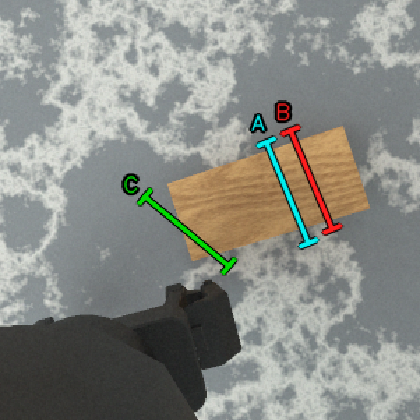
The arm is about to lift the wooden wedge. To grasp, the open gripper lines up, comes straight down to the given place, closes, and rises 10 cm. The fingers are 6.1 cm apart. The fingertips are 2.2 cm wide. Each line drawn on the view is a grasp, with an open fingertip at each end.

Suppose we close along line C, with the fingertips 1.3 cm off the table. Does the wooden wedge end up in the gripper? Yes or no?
No
